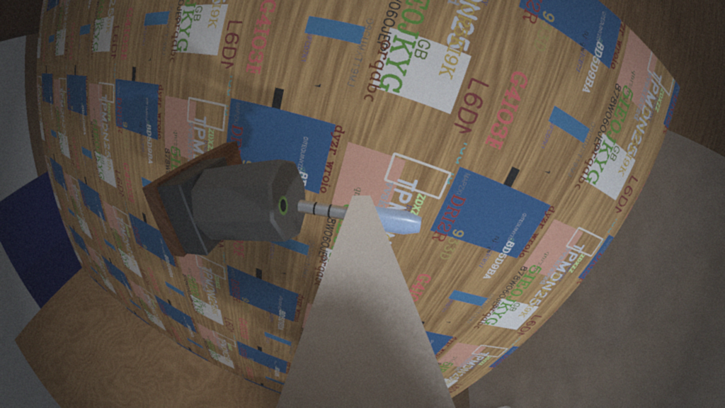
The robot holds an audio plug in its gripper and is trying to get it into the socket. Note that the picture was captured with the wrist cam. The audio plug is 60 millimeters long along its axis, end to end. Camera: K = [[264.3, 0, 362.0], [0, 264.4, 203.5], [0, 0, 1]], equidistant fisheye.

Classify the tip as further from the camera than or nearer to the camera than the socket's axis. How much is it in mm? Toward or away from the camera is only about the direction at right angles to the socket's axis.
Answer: 2.7 mm nearer
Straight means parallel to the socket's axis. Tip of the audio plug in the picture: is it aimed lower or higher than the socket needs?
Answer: higher
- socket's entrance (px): [283, 205]
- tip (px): [298, 205]
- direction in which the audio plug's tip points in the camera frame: [-0.97, -0.15, 0.17]
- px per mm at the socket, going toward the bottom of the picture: 1.9
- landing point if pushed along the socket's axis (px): [280, 206]
